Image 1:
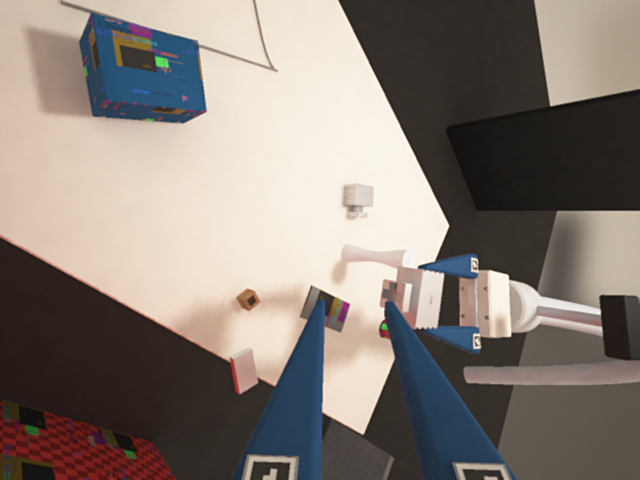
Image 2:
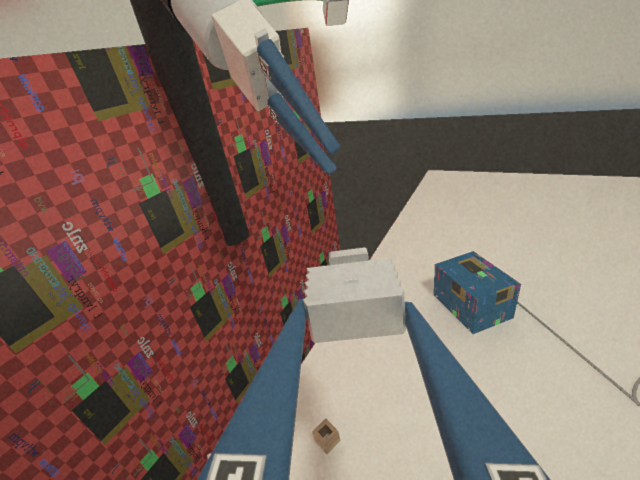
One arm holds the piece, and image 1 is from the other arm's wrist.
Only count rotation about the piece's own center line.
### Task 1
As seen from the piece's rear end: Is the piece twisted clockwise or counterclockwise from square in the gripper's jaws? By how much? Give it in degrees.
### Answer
Counterclockwise, 9.1°
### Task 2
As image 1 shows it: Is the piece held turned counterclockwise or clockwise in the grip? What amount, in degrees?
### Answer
Clockwise, 9.1°
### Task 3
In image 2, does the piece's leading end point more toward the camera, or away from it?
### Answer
Away
